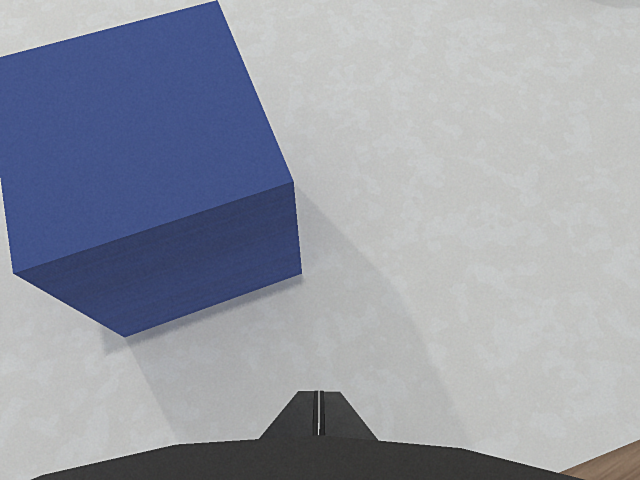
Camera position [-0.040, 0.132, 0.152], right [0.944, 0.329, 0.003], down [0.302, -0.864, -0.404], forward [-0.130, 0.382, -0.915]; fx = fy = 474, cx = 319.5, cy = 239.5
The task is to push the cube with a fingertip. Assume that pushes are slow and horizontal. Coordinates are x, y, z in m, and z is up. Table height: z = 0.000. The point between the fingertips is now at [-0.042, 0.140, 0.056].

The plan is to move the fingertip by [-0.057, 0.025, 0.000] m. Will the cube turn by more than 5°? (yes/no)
yes

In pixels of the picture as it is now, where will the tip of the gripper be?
[122, 208]
